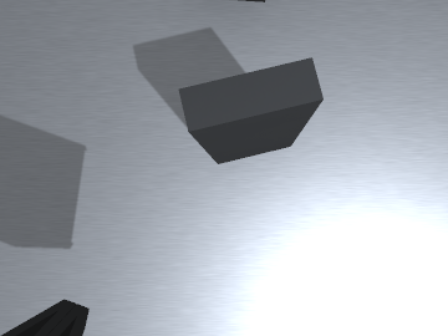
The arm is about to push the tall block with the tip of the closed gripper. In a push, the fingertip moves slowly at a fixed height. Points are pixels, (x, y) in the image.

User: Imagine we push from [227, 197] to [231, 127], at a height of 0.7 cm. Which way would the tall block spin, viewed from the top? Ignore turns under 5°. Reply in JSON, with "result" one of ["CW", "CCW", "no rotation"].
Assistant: {"result": "CW"}

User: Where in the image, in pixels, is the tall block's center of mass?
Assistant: [251, 126]

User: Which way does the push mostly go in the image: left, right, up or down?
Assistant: up
